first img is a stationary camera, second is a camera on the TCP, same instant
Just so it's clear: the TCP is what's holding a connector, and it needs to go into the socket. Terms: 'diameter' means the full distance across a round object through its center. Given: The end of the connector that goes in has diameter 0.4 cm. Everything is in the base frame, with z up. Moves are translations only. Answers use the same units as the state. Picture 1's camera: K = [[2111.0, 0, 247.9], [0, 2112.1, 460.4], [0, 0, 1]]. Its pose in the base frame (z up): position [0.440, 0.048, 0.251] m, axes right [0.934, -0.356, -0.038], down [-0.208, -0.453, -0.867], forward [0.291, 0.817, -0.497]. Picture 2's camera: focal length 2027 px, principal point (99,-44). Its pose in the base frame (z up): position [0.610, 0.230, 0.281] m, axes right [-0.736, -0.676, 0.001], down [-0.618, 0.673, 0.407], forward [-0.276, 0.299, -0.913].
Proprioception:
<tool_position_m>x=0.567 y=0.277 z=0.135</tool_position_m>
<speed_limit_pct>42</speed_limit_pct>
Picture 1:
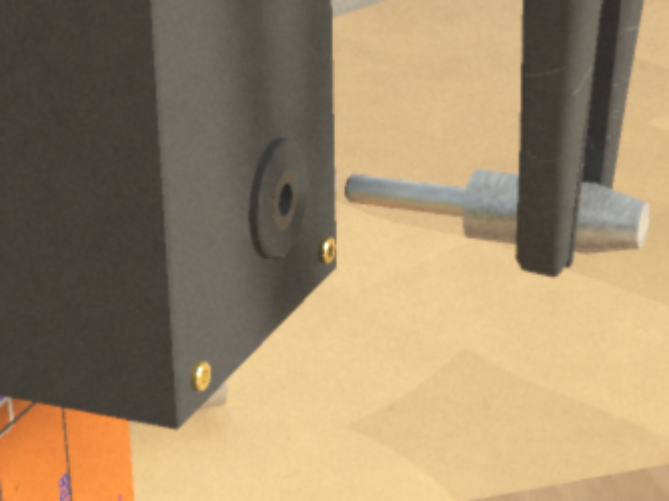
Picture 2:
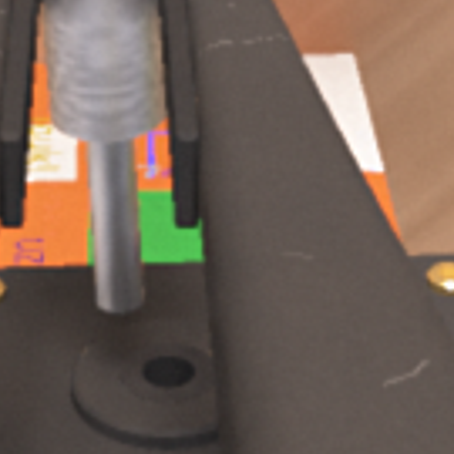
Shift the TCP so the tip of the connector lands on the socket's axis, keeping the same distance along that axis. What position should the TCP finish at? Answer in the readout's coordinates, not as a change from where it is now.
x=0.564 y=0.274 z=0.134
